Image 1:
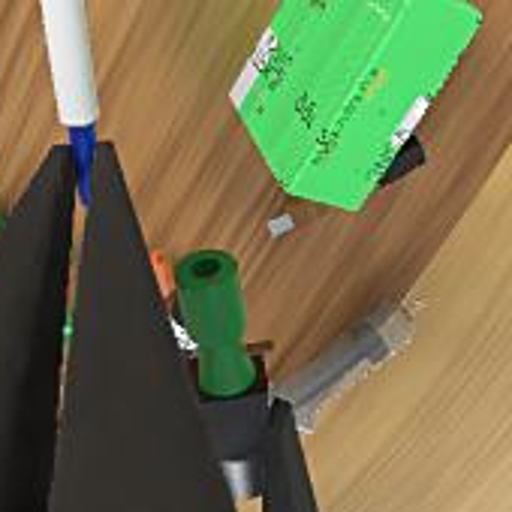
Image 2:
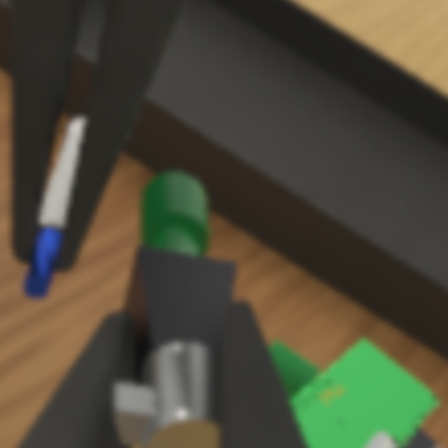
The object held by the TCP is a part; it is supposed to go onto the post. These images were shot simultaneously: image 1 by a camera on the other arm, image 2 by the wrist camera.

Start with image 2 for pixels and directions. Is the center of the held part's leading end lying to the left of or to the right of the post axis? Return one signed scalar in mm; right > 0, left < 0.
21.4
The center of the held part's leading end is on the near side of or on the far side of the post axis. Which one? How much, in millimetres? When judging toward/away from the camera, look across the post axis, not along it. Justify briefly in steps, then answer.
Image 2: leading end at (172, 201), post at (35, 288)
Image 1: leading end at (205, 268), post at (92, 200)
Let g be the gap along the axis, d the offset away from image 2's camera, and s the offset to the right in image 2
s ≈ 21.4 mm
In image 2 it looks -22.5 mm out along the axis: 0.54 g + 0.84 d - 0.08 s = -22.5
In image 1 it looks 15.9 mm out along the axis: 0.84 g - 0.54 d + 0.07 s = 15.9
Solving: g = 0.9 mm, d = -25.3 mm
Answer: near side, 25.3 mm
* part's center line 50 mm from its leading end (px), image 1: (239, 434)
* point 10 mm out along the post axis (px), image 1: (99, 238)
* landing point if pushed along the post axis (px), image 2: (172, 199)
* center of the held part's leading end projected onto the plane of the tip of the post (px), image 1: (204, 264)
